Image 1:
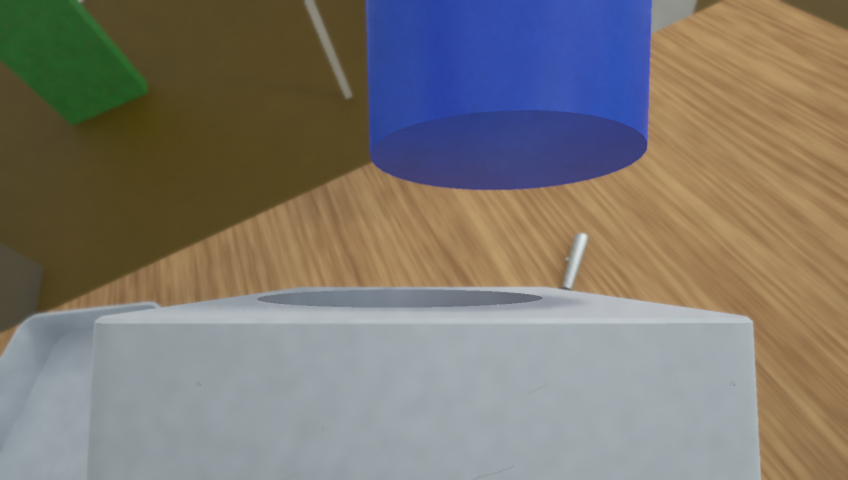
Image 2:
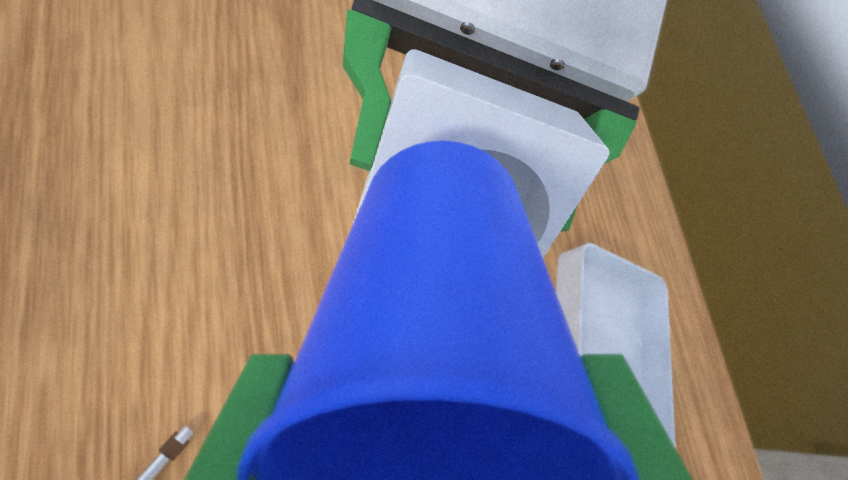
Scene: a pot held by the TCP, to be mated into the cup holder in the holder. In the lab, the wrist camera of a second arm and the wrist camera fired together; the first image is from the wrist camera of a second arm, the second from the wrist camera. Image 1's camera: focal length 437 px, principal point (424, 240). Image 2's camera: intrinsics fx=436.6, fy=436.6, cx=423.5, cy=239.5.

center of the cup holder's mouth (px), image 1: (402, 295)
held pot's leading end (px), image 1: (501, 162)
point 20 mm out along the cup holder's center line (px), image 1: (402, 187)
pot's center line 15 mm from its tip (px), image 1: (501, 73)
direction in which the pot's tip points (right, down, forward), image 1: [-0.02, 0.99, -0.10]
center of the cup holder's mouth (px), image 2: (474, 218)
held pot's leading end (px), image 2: (441, 212)
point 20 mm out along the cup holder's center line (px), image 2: (480, 253)
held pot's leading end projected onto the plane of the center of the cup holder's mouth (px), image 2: (440, 176)
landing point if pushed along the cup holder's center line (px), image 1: (503, 299)
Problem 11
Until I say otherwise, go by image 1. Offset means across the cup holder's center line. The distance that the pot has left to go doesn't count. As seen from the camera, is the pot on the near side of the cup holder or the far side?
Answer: near
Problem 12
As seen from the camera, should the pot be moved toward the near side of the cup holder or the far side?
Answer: far
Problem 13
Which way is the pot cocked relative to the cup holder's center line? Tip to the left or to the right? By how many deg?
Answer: 0.9 degrees left
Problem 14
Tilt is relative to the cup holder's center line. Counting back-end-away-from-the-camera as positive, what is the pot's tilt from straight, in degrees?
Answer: 2.1 degrees
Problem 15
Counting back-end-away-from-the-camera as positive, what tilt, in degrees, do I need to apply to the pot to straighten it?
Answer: -2.1 degrees
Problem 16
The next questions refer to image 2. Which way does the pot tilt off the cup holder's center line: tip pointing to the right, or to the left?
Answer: right
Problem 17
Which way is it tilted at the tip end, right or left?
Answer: right
